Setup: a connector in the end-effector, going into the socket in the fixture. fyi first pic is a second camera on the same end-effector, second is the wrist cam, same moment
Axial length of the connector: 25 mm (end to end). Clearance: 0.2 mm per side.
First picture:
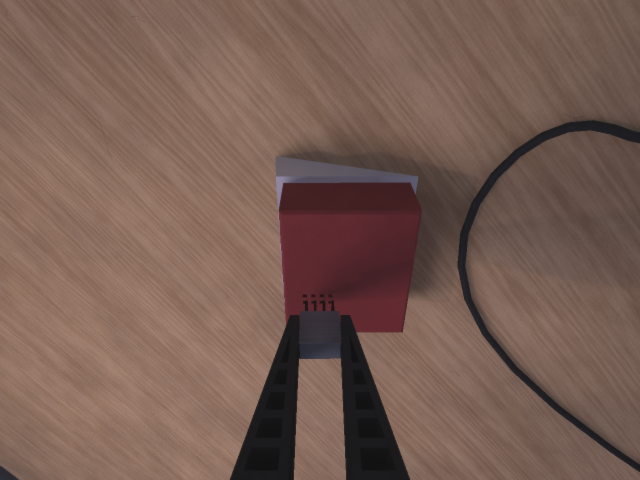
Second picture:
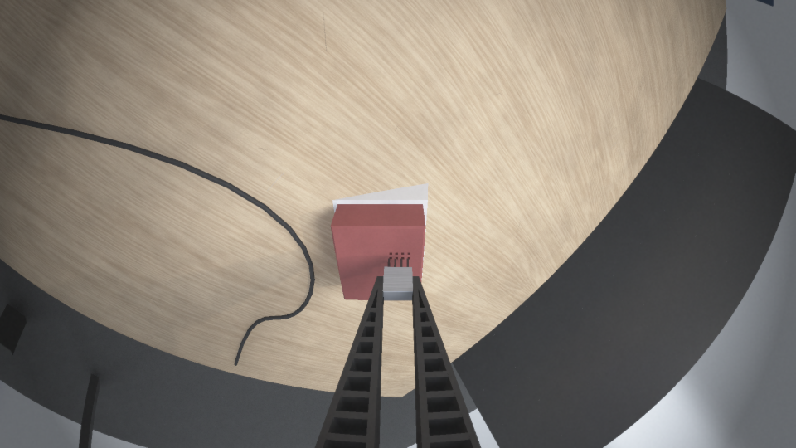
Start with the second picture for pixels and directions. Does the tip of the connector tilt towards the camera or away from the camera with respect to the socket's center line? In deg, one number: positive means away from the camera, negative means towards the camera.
-3
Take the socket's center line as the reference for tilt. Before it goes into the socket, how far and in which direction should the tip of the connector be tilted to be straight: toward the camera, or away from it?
3° away from the camera
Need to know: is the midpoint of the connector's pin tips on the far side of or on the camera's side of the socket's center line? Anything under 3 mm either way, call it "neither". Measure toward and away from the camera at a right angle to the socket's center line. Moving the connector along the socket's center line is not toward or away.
neither
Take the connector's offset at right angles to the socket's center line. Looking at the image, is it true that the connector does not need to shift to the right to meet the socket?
No
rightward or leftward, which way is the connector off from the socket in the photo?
leftward
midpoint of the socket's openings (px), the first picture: (317, 299)
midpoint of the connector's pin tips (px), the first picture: (319, 304)
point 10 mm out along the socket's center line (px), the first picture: (317, 316)
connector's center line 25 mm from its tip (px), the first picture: (320, 350)
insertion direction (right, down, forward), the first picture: [0.00, -0.56, 0.83]
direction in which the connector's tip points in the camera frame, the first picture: [-0.01, -0.52, 0.86]
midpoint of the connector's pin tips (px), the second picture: (398, 261)
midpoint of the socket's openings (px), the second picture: (399, 256)
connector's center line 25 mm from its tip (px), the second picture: (397, 296)
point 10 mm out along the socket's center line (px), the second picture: (399, 268)
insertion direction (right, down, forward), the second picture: [0.00, -0.58, 0.81]
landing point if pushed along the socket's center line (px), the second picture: (398, 256)
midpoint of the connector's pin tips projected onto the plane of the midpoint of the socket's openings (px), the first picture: (319, 298)
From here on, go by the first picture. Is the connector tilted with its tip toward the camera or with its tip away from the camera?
It's tilted 3° with its tip away from the camera.
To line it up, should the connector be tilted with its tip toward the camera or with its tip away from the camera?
Tilt it 3° with its tip toward the camera.
